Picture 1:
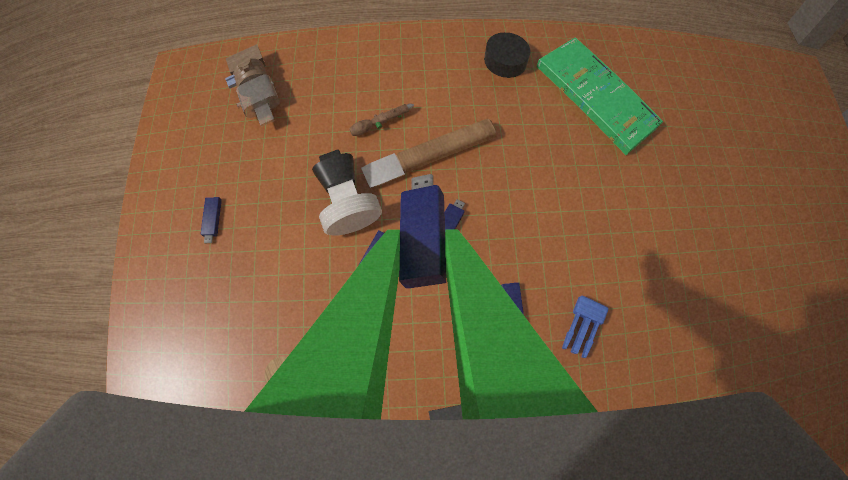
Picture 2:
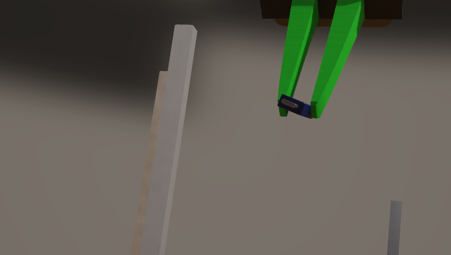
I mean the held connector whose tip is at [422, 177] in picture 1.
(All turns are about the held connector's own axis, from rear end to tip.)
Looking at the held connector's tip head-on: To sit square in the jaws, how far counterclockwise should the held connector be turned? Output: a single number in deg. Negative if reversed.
19
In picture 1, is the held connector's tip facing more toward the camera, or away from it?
away
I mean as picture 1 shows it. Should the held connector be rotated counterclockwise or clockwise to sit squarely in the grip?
clockwise
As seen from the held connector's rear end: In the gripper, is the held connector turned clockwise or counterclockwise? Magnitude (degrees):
19° counterclockwise
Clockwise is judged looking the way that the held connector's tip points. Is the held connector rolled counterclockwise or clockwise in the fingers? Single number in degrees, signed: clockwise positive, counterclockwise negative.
-19
